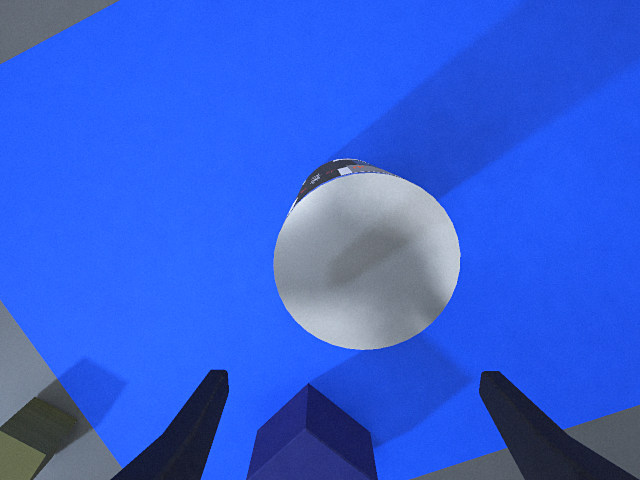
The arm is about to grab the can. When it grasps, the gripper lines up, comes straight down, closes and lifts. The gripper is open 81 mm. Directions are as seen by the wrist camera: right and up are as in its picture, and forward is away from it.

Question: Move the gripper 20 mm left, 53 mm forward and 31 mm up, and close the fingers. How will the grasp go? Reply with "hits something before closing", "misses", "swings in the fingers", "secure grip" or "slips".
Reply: hits something before closing
